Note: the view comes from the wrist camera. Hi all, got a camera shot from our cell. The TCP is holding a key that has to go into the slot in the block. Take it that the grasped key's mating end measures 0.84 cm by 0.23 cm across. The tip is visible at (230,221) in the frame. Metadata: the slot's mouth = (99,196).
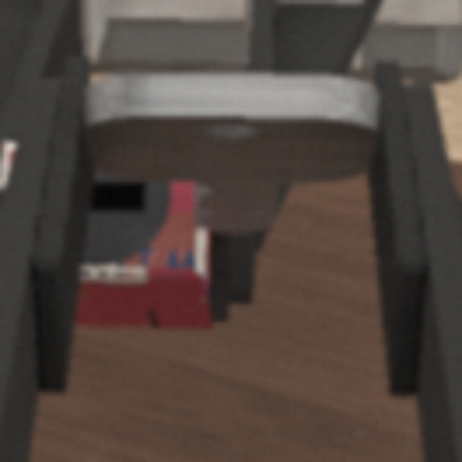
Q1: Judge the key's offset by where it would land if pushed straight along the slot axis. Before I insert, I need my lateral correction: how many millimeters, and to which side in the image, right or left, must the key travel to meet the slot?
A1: 12 mm, left

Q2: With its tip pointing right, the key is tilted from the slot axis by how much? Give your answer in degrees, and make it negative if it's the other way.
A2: -1.2

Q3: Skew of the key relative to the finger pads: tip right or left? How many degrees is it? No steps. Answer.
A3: 0.0 degrees

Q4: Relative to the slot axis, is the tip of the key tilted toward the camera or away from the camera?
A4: Away

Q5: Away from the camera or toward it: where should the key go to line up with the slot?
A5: Away from it

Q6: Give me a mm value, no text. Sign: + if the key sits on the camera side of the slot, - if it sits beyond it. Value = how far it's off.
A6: 6
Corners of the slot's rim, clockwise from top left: (55,180), (146,182), (144,212), (53,210)
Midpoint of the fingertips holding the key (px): (232,117)
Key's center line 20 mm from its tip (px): (231,177)
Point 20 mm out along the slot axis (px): (77,138)
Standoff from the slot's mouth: 0 mm
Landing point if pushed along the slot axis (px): (230,222)
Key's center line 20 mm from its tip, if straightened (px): (223,165)
